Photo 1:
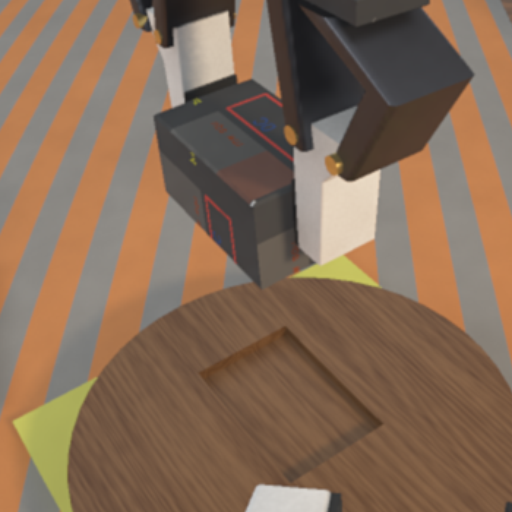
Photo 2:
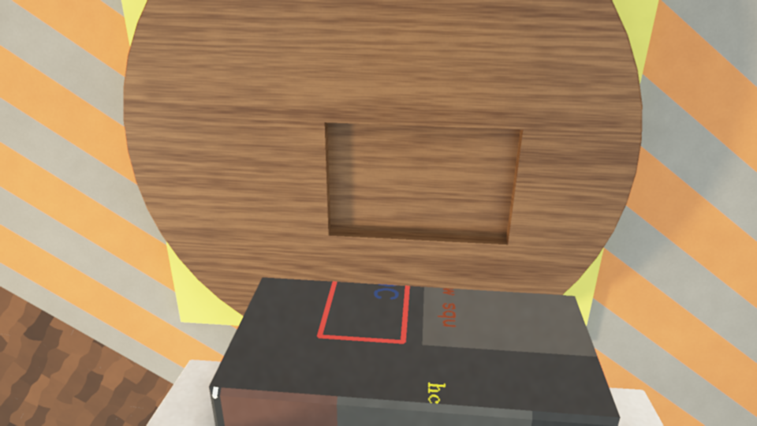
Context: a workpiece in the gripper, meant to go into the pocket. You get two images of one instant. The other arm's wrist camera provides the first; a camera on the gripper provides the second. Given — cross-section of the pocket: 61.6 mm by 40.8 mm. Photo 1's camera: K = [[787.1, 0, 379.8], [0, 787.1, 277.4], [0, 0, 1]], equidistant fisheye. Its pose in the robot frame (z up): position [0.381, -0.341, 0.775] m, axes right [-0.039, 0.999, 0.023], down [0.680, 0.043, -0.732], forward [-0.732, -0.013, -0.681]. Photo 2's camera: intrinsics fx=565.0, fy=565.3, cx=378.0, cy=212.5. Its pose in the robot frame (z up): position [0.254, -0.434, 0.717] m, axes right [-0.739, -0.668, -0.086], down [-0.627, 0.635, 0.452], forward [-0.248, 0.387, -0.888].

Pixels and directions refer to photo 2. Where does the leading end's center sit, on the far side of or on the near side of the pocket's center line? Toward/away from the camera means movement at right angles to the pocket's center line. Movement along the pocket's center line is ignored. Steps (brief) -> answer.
Photo 2: leading end at (411, 357), pocket at (419, 185)
Photo 1: leading end at (259, 215), pocket at (287, 398)
Let g be the gap along the axis, d the offset away from photo 2's camera, and s the offset to the right in photo 2
s ≈ 0.2 mm
In photo 2 it looks 32.3 mm out along the axis: 0.41 g + 0.91 d = 32.3
In photo 1 it looks 52.7 mm out along the axis: 0.62 g + 0.39 d + 0.68 s = 52.7
Solving: g = 87.2 mm, d = -3.8 mm
=> near side
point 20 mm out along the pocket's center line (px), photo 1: (283, 362)
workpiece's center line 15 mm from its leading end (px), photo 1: (255, 173)
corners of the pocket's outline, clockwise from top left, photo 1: (197, 372), (285, 325), (383, 424), (290, 483)
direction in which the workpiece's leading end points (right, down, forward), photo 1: [-0.03, 0.73, 0.68]
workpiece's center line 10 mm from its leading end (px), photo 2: (409, 397)
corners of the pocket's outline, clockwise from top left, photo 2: (324, 122), (523, 129), (508, 244), (328, 235)
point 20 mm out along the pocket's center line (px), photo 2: (418, 213)
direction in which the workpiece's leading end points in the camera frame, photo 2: [0.09, -0.45, 0.89]
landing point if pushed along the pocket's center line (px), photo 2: (420, 176)
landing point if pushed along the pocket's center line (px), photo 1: (279, 402)
